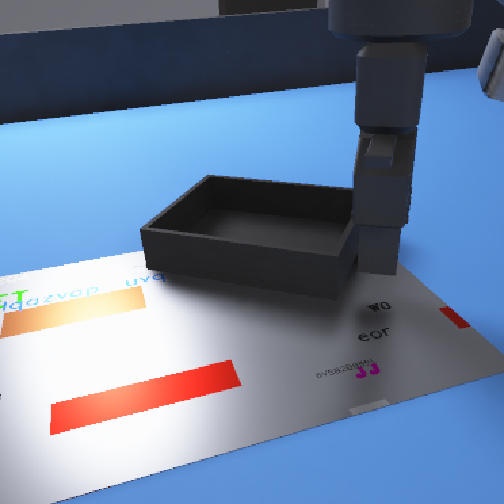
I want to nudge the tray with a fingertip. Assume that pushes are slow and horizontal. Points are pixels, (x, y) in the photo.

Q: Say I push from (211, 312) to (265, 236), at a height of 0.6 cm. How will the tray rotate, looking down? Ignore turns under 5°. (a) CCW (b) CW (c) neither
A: c
